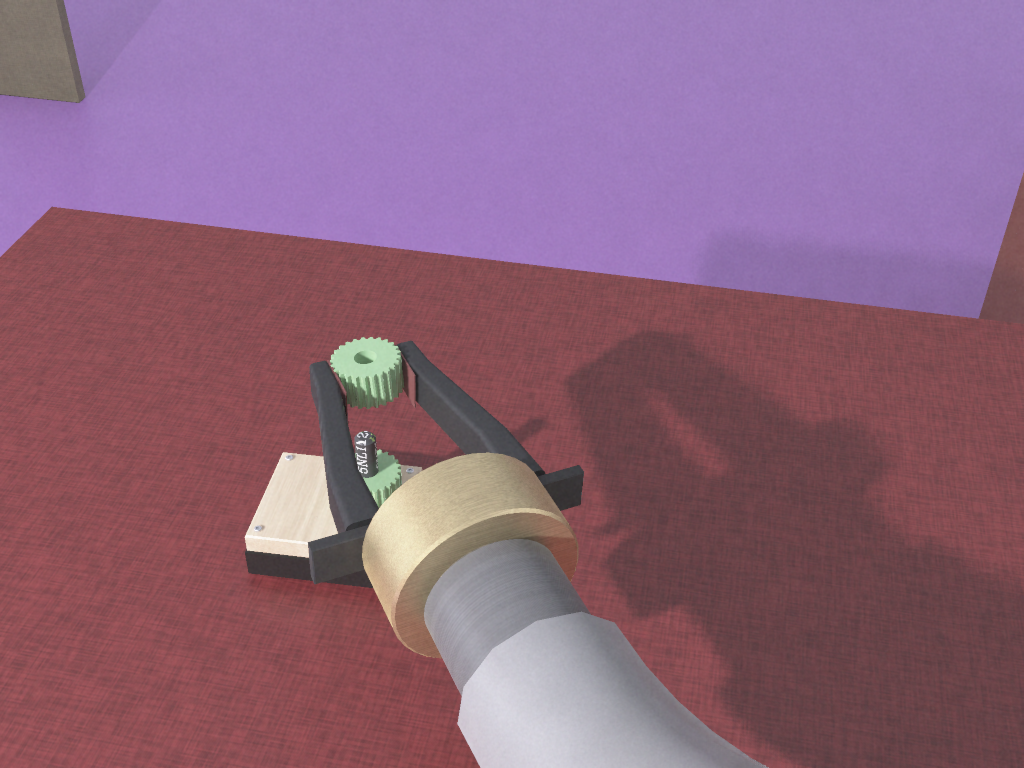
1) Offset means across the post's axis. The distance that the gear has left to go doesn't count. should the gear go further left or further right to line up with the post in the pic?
further left

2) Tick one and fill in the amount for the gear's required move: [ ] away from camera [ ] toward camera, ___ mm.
Toward camera, 2 mm

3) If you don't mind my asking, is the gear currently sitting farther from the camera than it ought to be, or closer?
farther

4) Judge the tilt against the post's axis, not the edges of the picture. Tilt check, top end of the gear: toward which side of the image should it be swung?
Right

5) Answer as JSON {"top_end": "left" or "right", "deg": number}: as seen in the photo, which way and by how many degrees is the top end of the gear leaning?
{"top_end": "left", "deg": 3}
